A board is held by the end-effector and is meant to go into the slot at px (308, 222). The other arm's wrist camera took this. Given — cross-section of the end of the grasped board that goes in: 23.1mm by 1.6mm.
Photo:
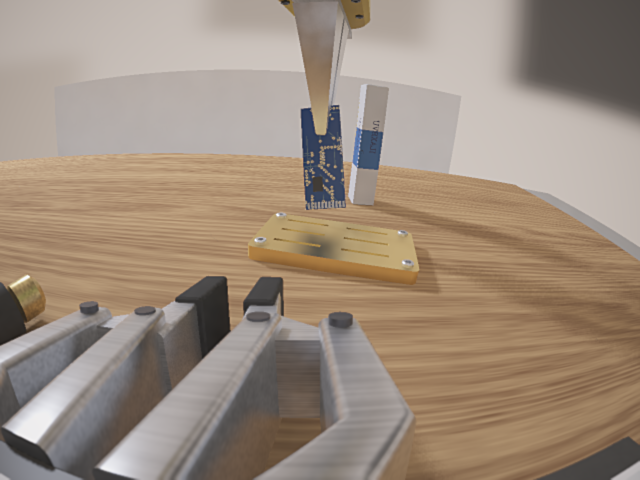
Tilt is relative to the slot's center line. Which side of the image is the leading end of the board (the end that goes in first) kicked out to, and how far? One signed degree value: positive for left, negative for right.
-8°

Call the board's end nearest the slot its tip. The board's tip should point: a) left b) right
a

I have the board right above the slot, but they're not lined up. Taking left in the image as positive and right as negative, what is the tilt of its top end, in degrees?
8°

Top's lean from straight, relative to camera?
19° away from the camera.

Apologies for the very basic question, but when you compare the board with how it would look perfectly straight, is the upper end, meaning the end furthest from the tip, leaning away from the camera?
Yes

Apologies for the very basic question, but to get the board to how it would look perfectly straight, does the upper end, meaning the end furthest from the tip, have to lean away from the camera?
No

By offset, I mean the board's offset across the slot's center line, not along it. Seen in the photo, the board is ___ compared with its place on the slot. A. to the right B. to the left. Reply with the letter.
A

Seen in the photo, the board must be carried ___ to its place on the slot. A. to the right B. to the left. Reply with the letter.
B
